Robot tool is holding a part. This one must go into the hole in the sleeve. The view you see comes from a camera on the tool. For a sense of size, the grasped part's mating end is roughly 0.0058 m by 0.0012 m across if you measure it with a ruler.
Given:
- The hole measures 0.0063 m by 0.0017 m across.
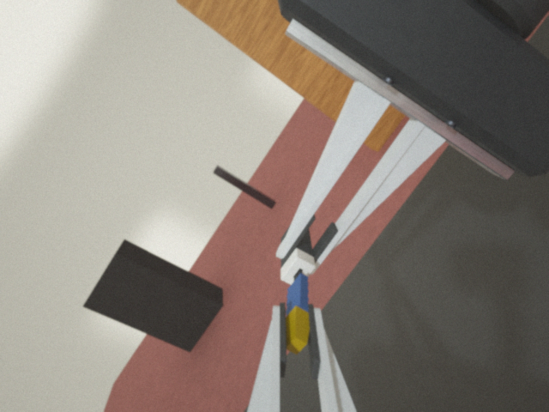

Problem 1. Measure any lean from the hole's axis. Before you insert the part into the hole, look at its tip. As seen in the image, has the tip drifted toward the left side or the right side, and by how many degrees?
The right side, 4 degrees
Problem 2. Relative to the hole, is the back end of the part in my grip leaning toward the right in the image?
No
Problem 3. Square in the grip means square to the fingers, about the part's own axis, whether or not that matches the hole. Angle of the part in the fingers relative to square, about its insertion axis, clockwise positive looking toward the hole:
+29°
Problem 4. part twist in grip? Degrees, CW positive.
+29°
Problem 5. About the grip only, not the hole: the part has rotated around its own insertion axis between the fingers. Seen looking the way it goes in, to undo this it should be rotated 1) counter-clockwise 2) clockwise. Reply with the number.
1
